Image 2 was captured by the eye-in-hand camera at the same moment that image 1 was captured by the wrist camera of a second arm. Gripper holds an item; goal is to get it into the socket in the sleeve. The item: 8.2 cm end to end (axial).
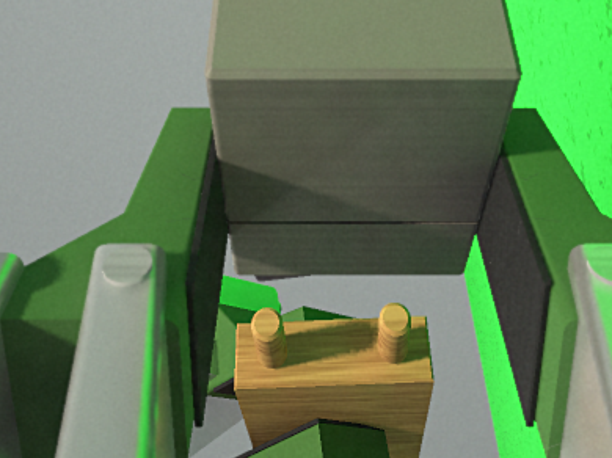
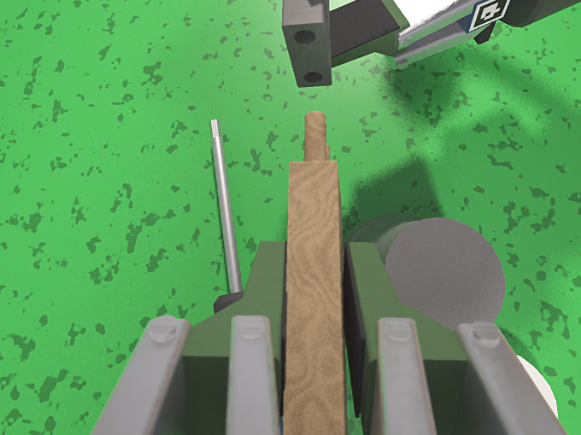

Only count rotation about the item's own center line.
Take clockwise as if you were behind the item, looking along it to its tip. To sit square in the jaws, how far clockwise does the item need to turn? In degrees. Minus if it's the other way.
+7

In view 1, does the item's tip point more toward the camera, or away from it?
Toward

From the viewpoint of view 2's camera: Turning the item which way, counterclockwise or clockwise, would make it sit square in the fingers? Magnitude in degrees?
7 degrees clockwise

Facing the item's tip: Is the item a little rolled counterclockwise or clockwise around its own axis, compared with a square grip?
Clockwise

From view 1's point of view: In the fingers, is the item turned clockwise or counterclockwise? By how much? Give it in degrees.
7 degrees clockwise
